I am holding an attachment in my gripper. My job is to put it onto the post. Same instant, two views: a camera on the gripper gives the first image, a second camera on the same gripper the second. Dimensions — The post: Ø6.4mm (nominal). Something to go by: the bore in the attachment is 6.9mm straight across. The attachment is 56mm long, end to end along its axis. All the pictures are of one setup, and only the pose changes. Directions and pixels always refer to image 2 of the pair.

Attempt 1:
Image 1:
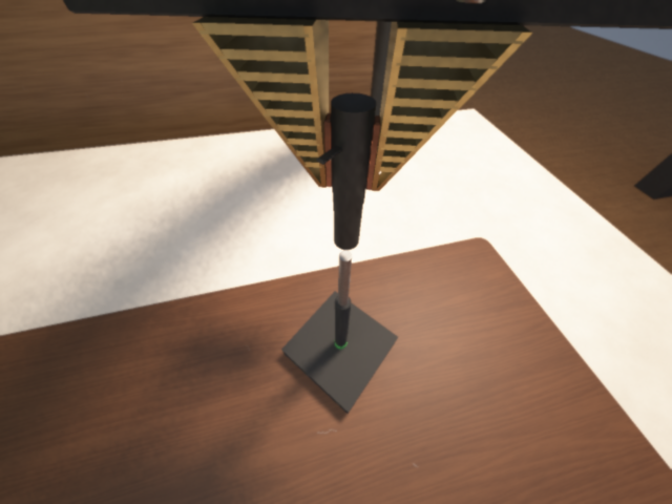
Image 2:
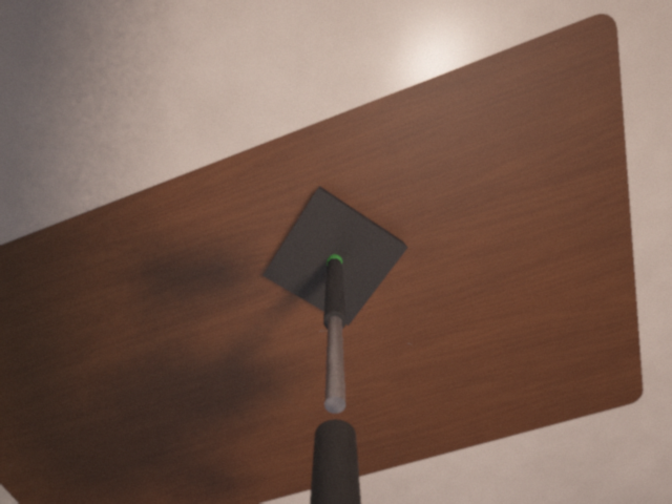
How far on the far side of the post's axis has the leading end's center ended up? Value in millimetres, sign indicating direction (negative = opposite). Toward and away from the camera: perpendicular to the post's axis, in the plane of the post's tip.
-0.2
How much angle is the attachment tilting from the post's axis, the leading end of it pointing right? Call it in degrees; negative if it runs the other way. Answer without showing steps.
0

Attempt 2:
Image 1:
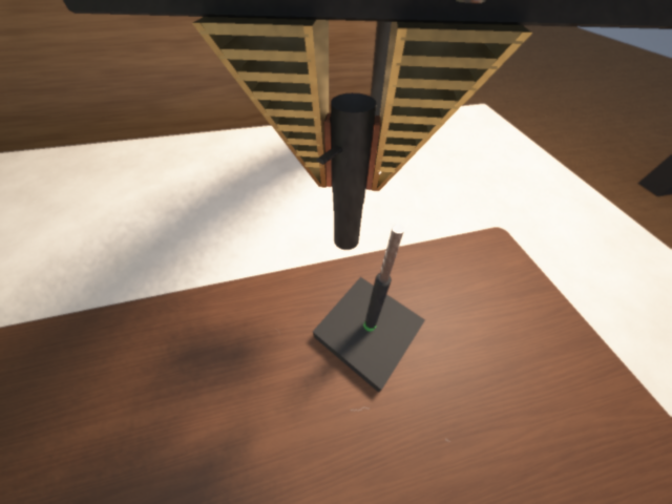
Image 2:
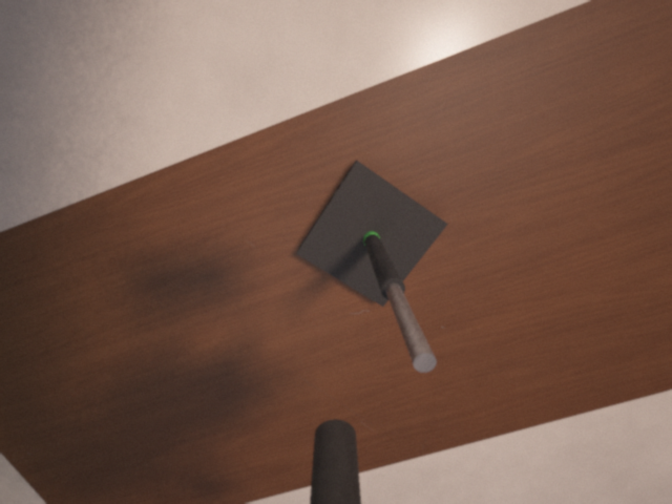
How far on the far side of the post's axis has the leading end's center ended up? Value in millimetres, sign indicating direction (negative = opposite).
+11.8
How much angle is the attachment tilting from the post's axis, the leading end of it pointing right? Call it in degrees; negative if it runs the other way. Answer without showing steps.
0

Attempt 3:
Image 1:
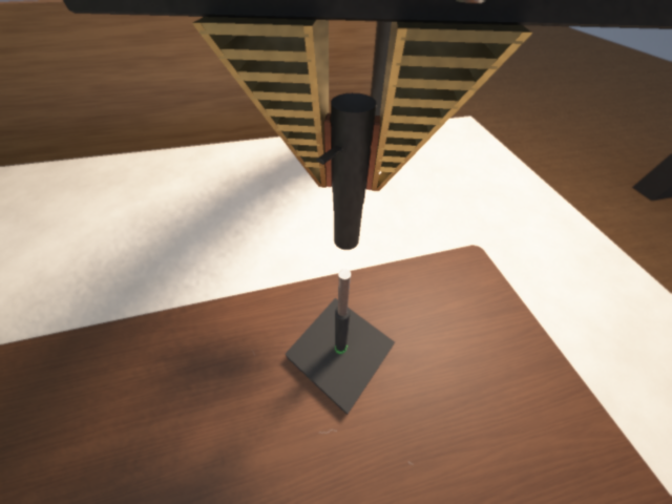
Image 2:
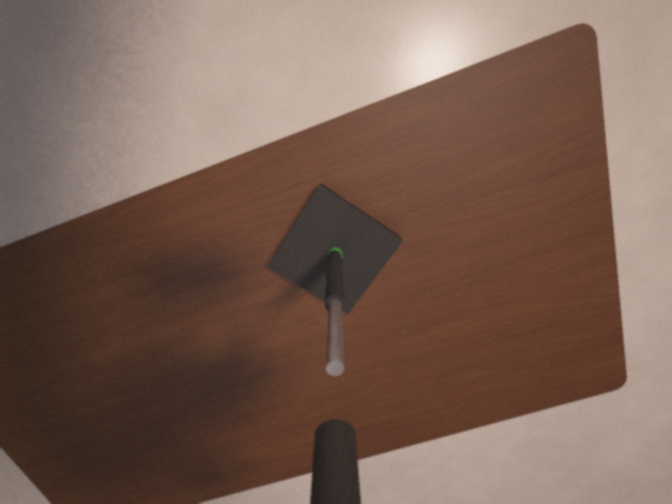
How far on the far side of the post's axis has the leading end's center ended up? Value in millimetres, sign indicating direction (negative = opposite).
0.0
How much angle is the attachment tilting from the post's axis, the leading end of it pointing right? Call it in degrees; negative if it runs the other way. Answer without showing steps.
0

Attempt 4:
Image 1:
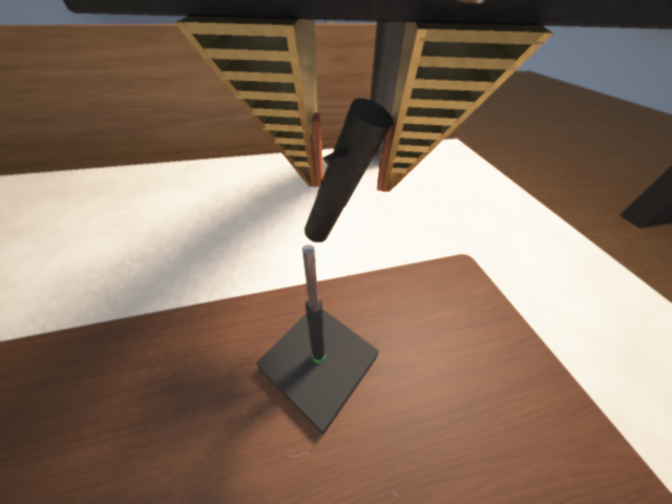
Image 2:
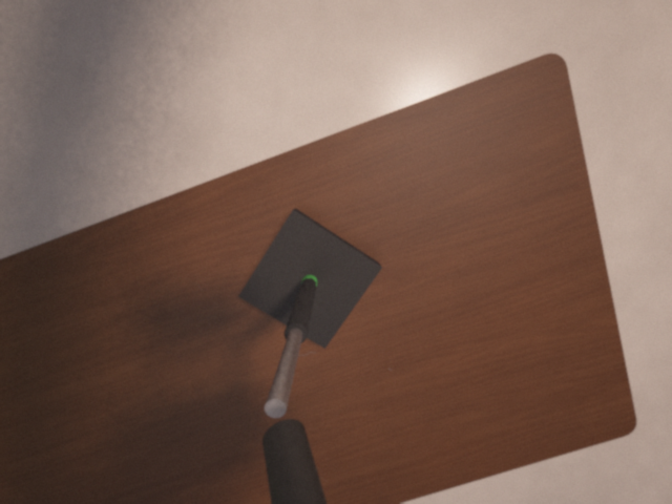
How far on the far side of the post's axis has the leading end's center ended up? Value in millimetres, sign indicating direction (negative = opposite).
-1.2
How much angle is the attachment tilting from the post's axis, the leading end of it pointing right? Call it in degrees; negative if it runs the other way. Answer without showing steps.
-21
